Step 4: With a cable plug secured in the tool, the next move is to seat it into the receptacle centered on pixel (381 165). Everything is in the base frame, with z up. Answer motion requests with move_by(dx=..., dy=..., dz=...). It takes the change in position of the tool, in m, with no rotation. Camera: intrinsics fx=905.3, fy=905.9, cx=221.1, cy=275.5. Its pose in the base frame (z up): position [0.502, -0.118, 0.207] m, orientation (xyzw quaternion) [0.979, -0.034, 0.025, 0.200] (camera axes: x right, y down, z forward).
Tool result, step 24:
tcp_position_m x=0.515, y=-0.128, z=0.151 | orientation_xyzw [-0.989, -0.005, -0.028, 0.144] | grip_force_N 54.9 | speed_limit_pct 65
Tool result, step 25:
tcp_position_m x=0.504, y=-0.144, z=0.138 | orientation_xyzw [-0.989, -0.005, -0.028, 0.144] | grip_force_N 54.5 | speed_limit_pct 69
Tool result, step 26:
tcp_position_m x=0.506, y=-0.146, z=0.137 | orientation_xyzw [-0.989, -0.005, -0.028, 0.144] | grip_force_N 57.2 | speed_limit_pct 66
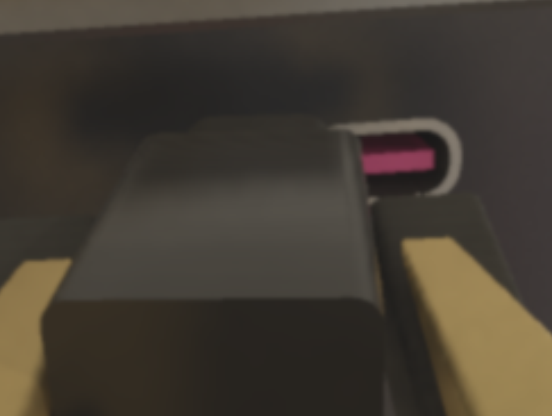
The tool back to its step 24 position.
move_by(dx=0.009, dy=0.018, dz=0.014)

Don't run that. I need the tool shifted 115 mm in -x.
move_by(dx=-0.115, dy=0.000, dz=0.000)
